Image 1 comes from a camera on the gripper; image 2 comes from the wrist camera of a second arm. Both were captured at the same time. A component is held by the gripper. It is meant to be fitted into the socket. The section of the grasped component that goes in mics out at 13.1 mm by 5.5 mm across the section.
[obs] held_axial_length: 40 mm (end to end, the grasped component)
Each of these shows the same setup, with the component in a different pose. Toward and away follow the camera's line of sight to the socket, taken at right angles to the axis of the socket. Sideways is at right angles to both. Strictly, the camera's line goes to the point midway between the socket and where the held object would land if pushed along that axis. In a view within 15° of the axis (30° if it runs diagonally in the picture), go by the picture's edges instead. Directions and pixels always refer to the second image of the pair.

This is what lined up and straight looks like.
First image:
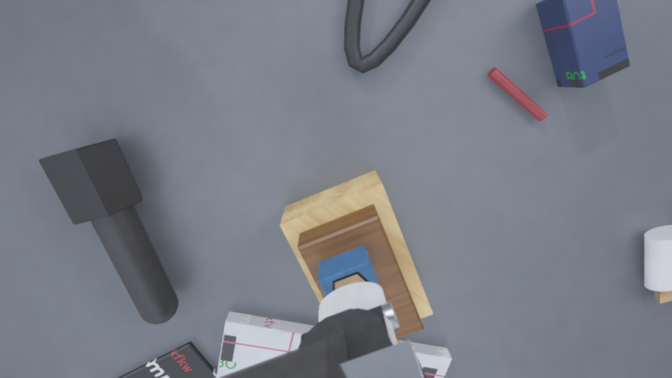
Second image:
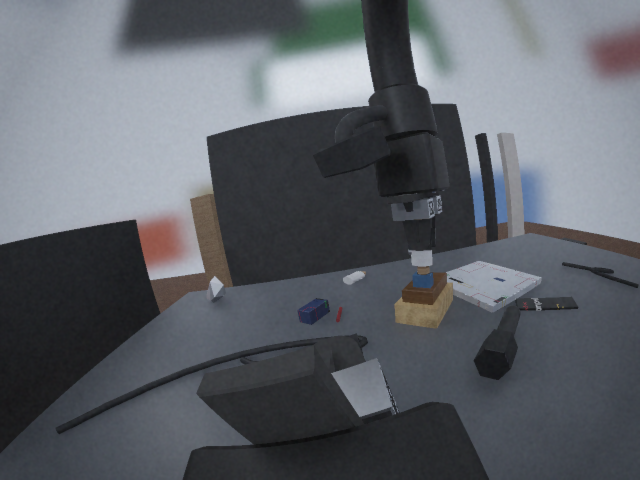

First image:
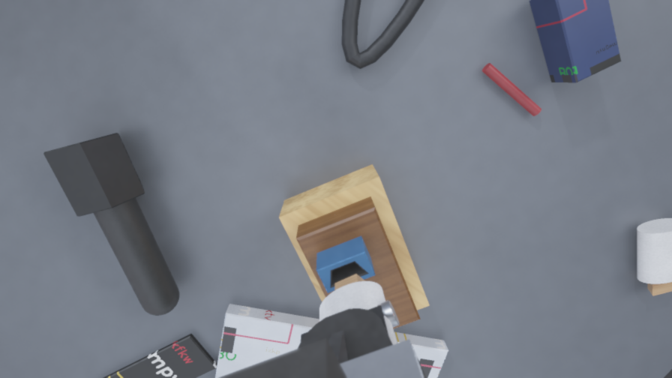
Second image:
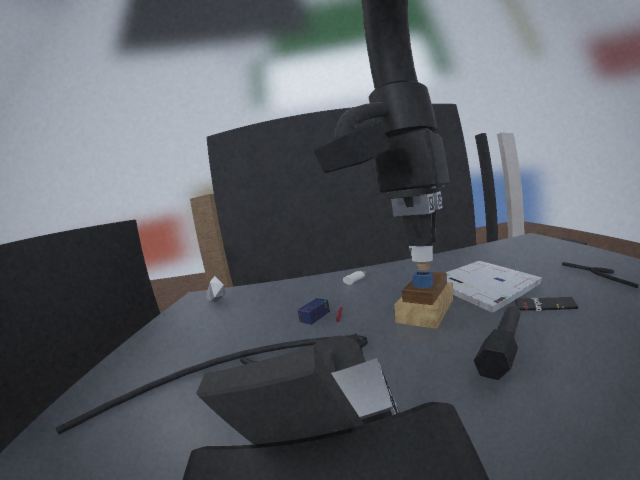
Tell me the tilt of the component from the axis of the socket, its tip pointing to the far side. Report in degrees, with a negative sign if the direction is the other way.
0
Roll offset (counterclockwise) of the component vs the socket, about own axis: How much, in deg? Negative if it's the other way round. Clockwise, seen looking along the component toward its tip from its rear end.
3
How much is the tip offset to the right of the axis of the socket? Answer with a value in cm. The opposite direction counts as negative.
0.07
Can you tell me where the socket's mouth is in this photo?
[422, 273]

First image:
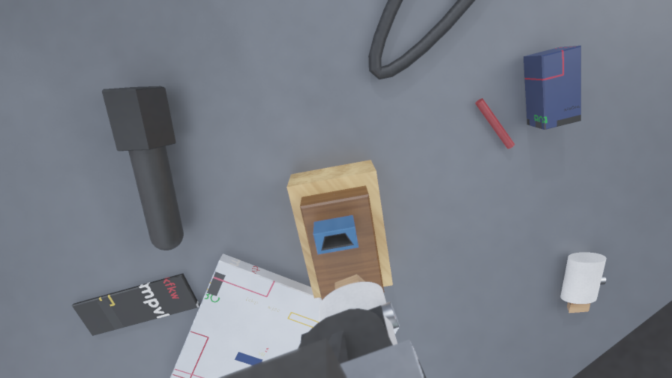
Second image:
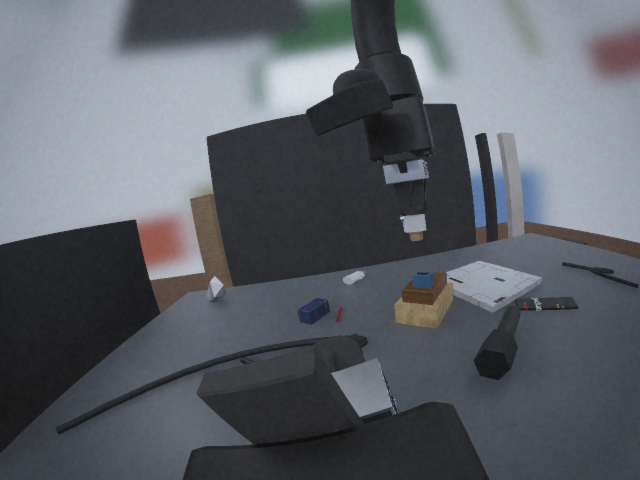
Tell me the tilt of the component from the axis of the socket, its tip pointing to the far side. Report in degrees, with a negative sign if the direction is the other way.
1
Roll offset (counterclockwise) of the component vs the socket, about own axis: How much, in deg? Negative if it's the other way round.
12
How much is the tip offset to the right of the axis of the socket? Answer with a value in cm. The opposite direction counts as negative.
-0.39
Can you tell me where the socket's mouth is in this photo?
[422, 273]

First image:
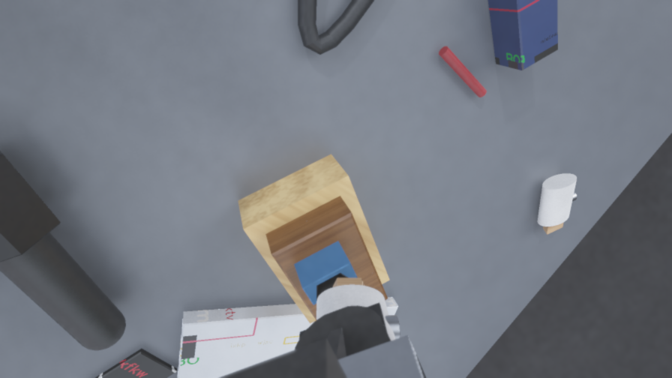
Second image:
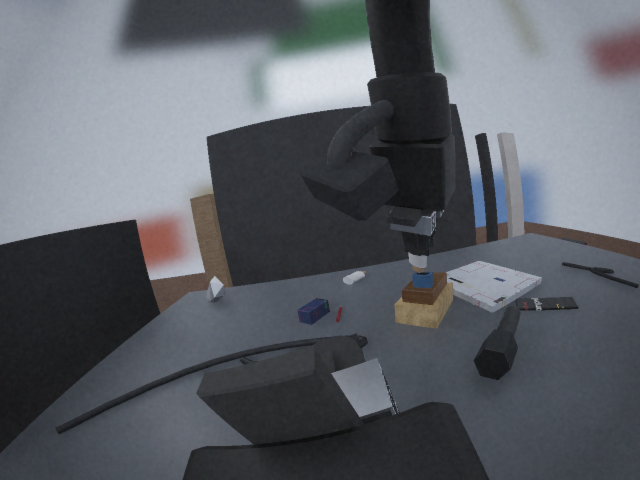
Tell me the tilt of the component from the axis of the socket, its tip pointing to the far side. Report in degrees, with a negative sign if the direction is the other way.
21
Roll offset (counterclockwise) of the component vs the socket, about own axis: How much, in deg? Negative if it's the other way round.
-23
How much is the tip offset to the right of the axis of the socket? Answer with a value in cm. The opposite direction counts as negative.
-0.52
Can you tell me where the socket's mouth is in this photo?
[422, 273]
